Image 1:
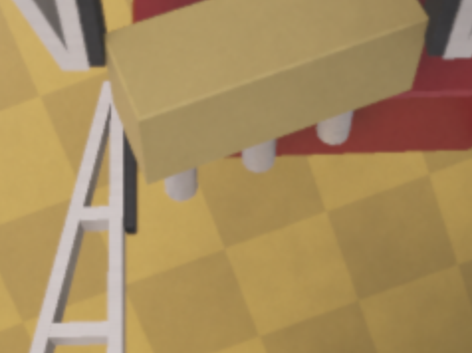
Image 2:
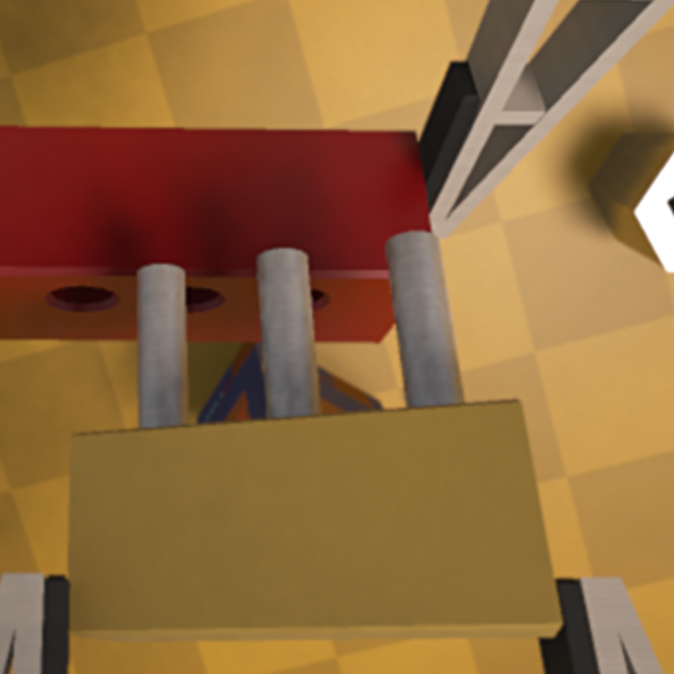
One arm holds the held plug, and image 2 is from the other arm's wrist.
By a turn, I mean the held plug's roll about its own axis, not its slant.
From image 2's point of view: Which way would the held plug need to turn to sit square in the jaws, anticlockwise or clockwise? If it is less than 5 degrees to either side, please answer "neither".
clockwise

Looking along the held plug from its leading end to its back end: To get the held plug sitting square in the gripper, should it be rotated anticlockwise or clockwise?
anticlockwise
